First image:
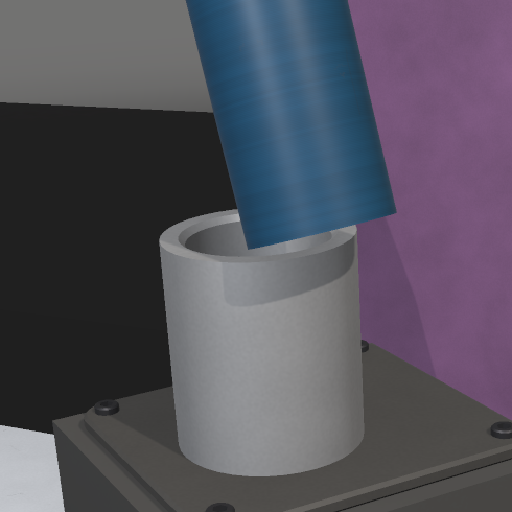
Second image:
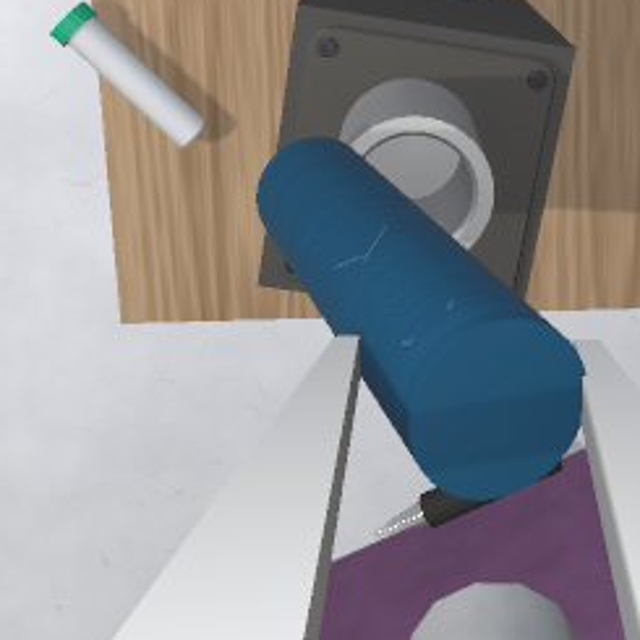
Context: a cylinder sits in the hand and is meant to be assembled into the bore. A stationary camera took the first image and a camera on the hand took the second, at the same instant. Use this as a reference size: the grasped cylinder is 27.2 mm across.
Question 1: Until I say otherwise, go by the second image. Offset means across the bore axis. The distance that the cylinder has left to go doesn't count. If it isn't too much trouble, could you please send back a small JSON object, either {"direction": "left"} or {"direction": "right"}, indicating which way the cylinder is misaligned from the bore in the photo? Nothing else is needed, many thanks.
{"direction": "left"}
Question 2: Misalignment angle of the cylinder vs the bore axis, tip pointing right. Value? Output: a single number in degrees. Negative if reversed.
-18
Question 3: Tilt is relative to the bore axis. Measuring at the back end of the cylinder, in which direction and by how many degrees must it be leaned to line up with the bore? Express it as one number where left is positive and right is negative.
+18°
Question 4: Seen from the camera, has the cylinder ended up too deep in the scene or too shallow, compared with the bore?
Too shallow
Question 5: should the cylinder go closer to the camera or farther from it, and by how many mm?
farther from the camera, 0.9 mm
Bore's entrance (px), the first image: [258, 232]
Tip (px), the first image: [322, 231]
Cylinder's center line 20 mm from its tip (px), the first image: [295, 118]
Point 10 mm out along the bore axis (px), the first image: [254, 181]
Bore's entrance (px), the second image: [413, 194]
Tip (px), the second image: [314, 194]
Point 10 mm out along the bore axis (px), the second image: [414, 208]
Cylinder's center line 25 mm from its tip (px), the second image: [345, 229]
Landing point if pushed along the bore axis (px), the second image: [316, 187]
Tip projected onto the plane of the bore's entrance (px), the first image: [323, 259]
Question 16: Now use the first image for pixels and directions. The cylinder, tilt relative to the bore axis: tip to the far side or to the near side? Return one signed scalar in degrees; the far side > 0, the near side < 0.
-15
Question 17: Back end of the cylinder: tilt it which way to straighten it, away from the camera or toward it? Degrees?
Toward the camera, 15°
